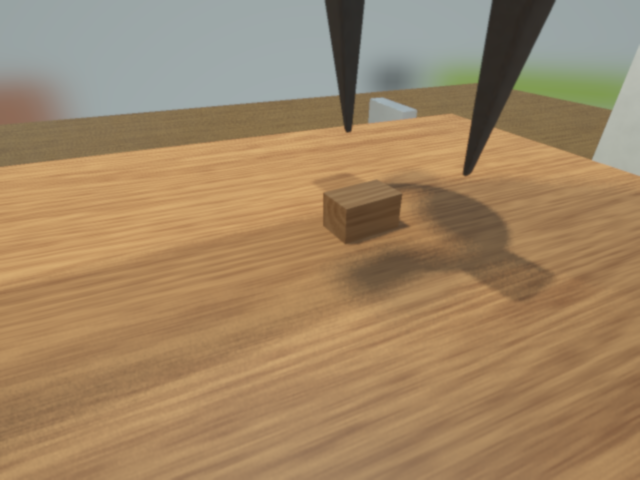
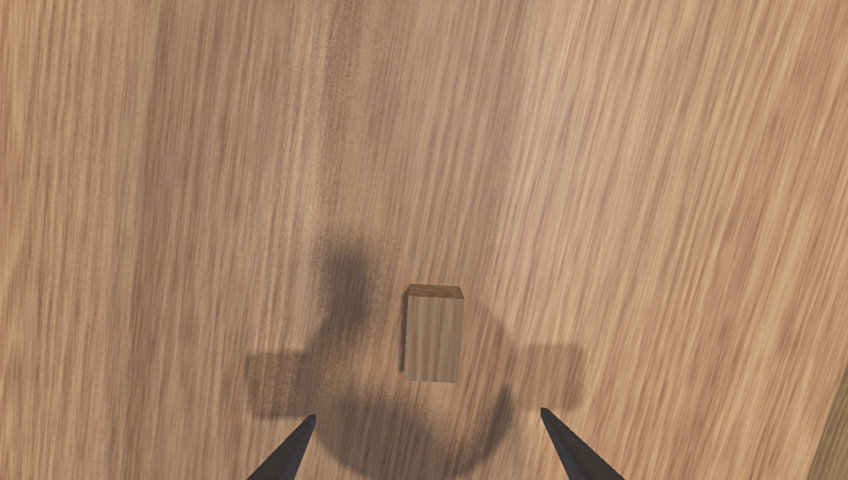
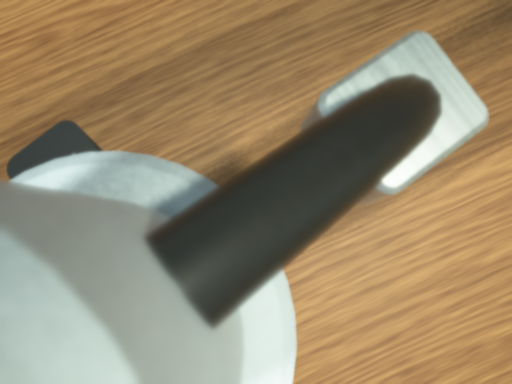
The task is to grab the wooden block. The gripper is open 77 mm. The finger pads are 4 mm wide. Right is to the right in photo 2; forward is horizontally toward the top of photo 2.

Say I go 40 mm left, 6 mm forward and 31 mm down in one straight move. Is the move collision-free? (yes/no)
no
